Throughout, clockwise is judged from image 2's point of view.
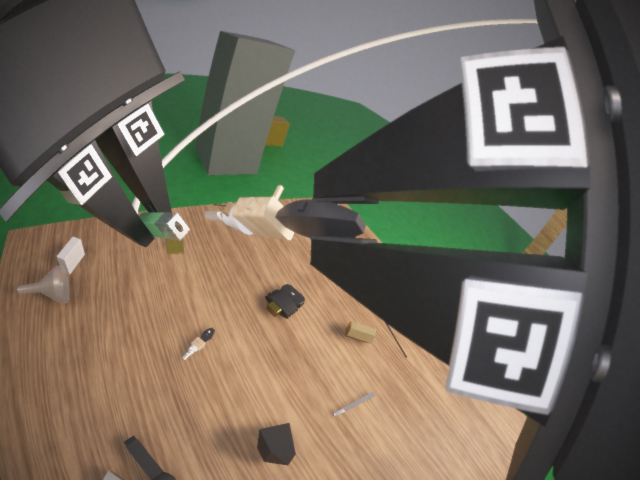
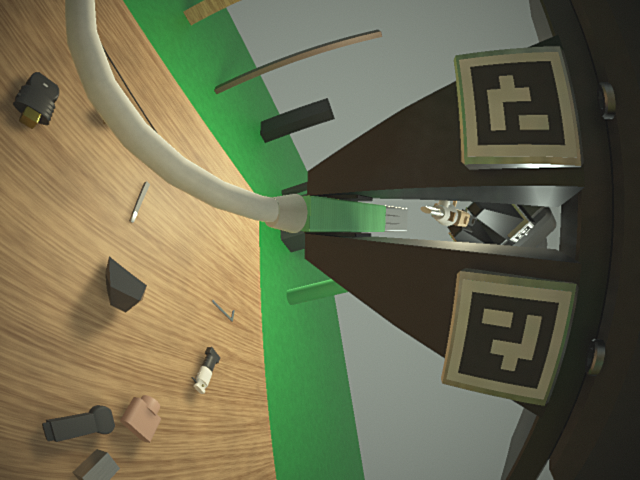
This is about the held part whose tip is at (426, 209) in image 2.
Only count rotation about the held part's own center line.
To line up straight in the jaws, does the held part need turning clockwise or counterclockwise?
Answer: Clockwise
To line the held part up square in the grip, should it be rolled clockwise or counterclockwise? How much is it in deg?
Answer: Clockwise, 31 degrees
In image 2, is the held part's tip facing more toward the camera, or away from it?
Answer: Toward
